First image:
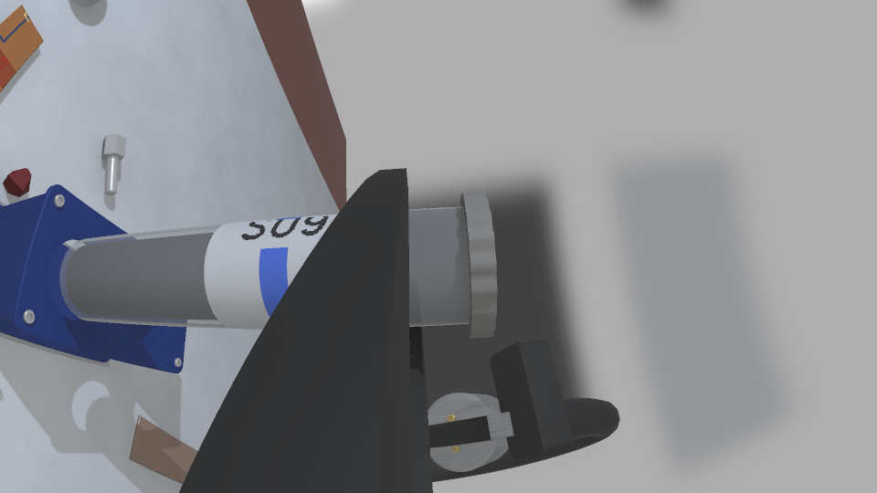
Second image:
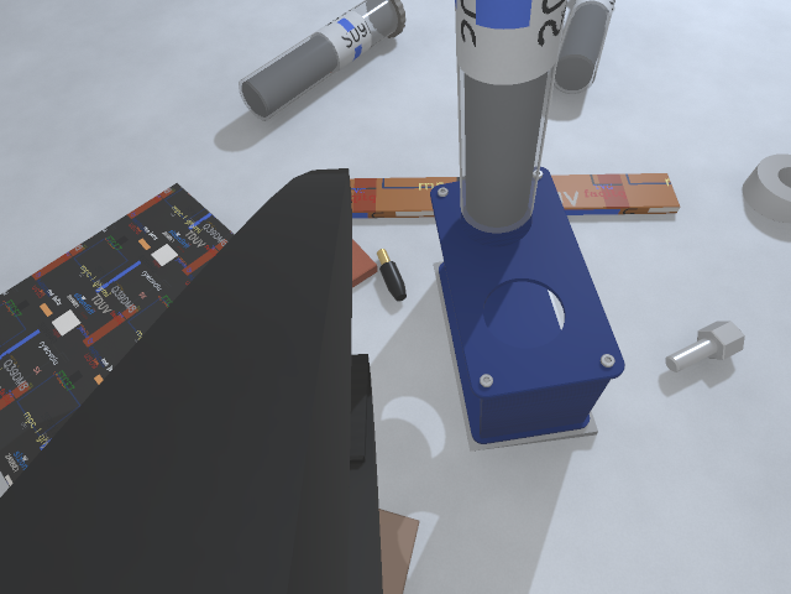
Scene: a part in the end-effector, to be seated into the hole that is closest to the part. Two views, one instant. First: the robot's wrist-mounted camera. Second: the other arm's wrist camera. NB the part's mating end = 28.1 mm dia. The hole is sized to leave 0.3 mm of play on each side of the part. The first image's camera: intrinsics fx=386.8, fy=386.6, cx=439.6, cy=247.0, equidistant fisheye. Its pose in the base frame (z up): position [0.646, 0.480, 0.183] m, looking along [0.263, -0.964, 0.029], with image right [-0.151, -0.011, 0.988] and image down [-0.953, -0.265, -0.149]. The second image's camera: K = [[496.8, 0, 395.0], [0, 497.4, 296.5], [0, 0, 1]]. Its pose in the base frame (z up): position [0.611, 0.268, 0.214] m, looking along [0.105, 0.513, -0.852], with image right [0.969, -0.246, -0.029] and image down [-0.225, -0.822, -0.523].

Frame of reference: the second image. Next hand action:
It's lined up and straight, so push it straight in.
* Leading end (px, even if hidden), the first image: x=88, y=279
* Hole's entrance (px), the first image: x=77, y=279
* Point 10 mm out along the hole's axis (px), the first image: x=92, y=279
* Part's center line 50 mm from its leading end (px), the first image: x=189, y=277
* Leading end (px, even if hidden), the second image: x=496, y=206
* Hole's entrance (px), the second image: x=495, y=218
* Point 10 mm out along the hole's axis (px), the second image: x=496, y=201
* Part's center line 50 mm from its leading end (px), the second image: x=503, y=99
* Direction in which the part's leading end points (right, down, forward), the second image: [0.13, 0.51, 0.85]
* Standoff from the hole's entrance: 7 mm
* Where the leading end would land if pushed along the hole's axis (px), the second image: x=495, y=218
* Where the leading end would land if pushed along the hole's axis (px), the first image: x=77, y=279
